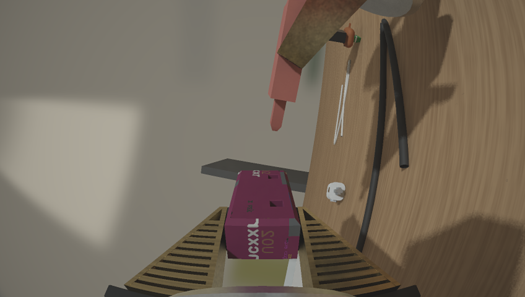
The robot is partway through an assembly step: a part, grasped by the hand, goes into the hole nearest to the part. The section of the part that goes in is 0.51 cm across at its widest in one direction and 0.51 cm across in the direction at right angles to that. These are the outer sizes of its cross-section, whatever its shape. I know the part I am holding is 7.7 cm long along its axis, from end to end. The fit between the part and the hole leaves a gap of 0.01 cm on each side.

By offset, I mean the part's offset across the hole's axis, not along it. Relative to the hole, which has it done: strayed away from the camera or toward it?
toward
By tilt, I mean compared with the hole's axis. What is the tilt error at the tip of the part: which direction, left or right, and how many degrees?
Left, 10°
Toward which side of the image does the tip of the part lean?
Left
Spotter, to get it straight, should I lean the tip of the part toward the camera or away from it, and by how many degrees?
Toward the camera, 5°
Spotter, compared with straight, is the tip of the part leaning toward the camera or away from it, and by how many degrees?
Away from the camera, 5°
